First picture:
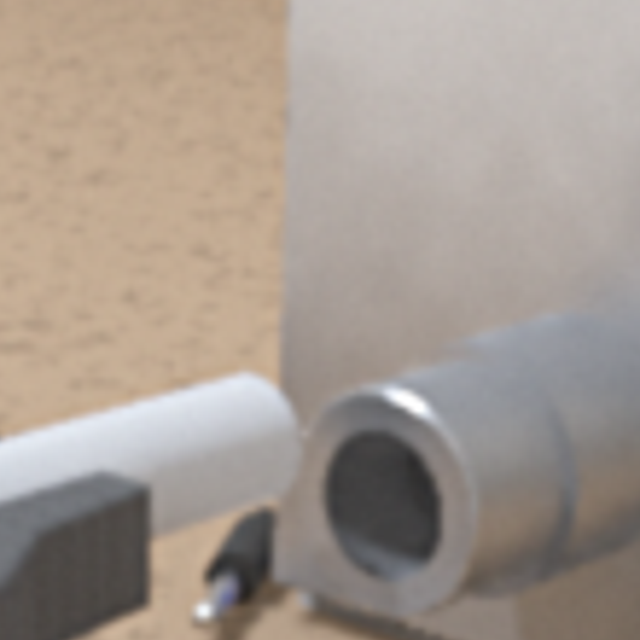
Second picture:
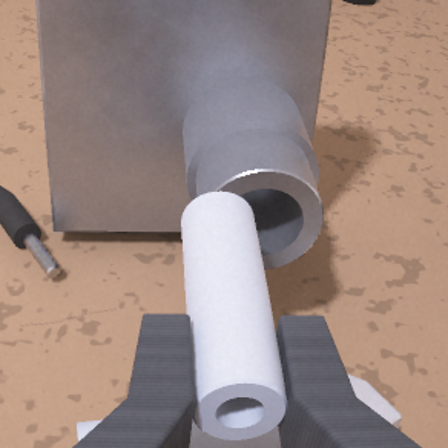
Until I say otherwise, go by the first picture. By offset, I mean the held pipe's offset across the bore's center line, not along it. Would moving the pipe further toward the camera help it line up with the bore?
Yes

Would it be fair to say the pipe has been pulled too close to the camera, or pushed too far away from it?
pushed

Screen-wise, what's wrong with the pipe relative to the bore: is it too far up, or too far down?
It's too far up on the screen.

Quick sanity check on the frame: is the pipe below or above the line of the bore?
Above
